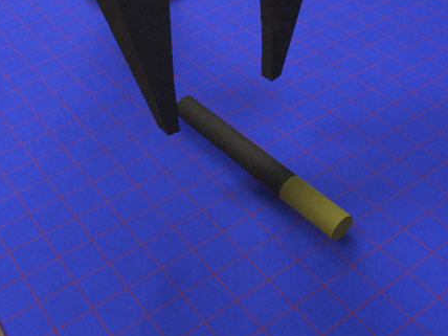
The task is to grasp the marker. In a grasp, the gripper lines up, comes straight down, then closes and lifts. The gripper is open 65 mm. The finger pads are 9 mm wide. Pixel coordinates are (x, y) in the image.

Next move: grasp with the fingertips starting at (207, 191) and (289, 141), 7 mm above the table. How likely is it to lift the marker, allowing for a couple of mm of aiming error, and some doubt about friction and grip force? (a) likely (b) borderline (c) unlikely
a
